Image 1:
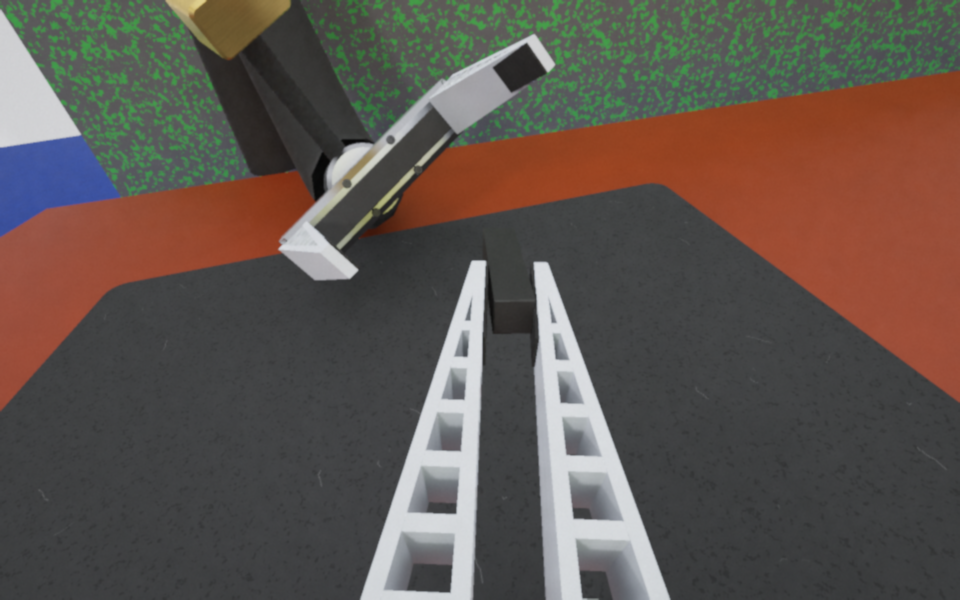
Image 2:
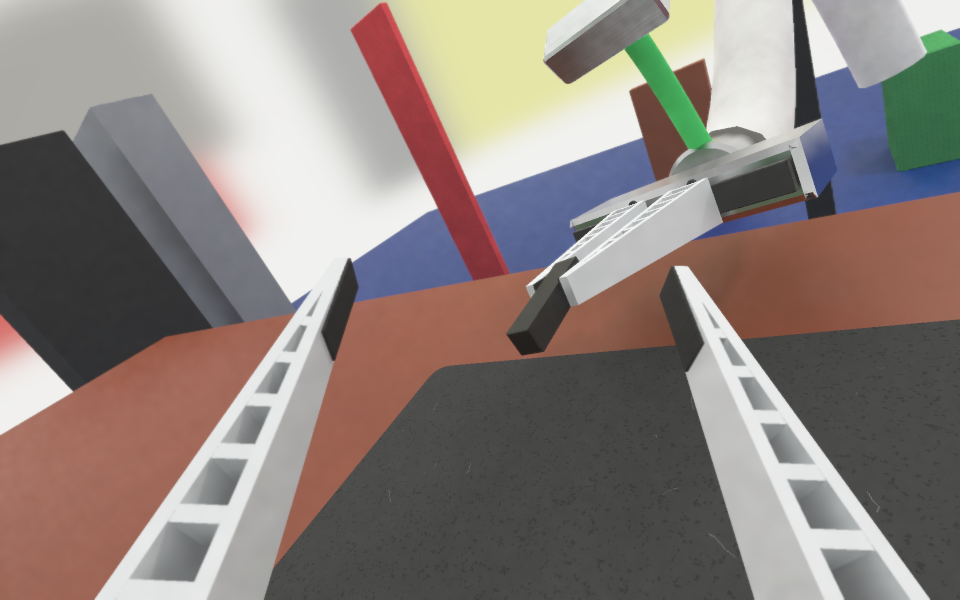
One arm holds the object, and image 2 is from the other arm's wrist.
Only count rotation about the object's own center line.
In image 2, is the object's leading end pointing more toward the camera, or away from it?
toward
